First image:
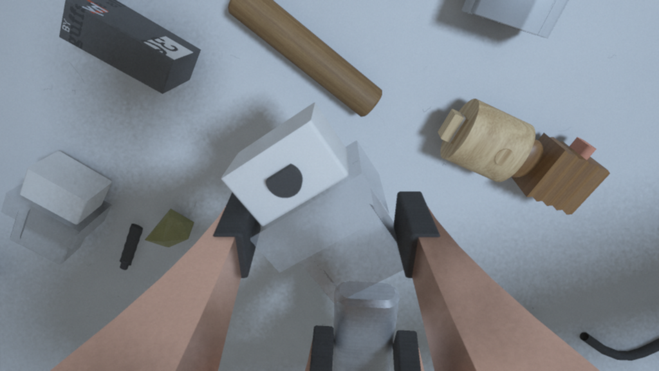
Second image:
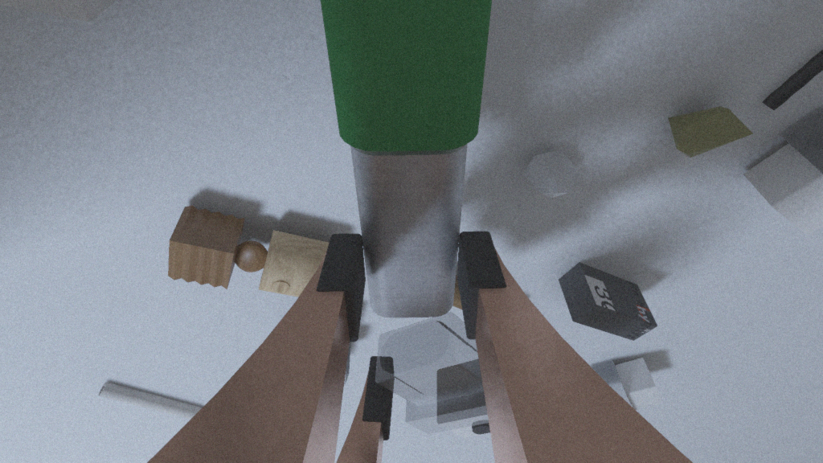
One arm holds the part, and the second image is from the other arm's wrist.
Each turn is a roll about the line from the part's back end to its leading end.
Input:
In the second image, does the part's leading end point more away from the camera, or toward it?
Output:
toward

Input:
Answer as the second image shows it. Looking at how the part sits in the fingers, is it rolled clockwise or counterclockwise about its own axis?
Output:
counterclockwise

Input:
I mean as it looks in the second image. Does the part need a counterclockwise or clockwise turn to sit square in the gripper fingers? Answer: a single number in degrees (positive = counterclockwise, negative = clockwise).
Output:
-2

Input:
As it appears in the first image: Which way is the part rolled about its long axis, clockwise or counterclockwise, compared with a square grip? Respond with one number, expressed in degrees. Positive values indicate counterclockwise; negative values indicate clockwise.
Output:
-2
